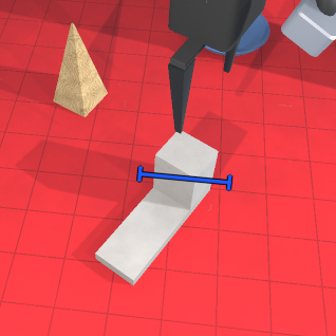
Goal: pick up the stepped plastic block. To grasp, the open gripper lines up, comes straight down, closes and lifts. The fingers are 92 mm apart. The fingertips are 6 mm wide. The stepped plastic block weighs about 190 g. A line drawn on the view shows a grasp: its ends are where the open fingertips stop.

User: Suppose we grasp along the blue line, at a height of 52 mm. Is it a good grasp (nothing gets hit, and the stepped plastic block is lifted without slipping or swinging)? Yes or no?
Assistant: No
